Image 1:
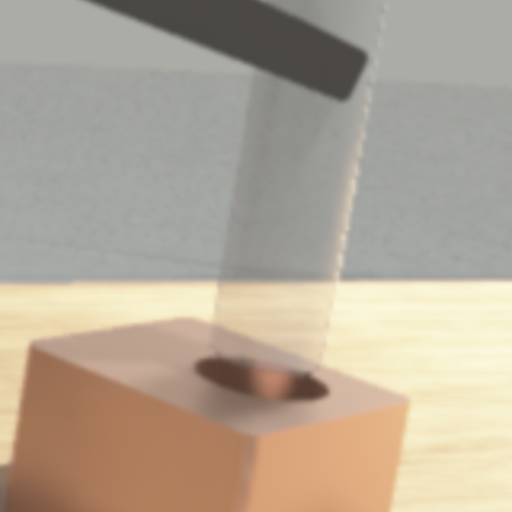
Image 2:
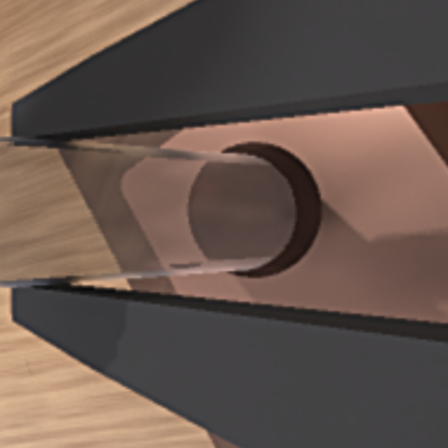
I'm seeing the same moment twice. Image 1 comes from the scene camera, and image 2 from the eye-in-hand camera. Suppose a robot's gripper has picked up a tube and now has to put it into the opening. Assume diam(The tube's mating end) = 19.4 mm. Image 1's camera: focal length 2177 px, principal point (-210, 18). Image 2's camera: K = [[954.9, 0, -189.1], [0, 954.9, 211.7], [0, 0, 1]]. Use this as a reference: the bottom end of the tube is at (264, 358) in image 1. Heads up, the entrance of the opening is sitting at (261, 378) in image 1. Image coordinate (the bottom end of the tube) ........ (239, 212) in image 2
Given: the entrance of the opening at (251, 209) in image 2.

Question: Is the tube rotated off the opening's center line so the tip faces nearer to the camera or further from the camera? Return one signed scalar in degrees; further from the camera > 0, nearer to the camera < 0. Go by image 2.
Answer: 0.0
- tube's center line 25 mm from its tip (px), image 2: (157, 212)
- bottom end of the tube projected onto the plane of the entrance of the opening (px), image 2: (249, 212)
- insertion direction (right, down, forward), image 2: [0.78, 0.00, 0.63]
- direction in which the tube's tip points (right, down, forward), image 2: [0.78, 0.00, 0.63]
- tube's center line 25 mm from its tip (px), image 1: (288, 217)
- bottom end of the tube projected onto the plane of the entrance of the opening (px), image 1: (261, 377)
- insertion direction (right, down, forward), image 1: [-0.13, 0.98, 0.15]
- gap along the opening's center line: 3.4 mm
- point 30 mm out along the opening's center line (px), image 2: (153, 209)
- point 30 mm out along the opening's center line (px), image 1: (289, 209)
